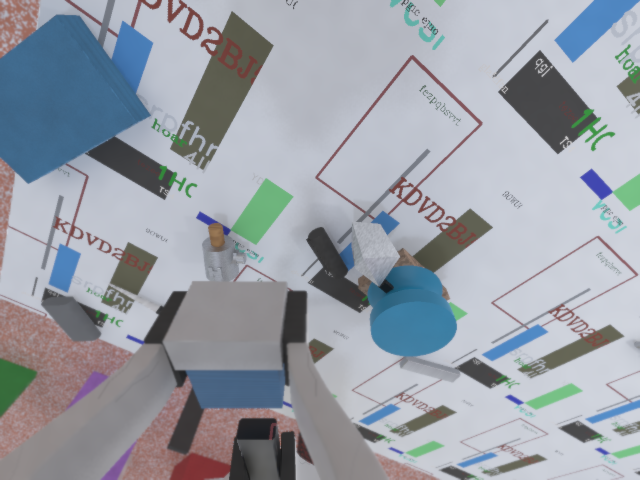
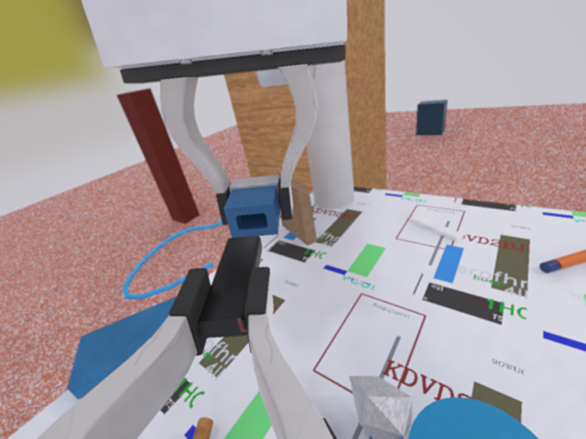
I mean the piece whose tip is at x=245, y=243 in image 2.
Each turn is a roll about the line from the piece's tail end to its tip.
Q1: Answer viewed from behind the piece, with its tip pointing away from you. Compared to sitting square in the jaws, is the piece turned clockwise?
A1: No
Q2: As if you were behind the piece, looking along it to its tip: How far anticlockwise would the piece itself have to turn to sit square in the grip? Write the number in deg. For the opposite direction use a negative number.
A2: -5
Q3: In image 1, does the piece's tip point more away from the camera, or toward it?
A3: Toward
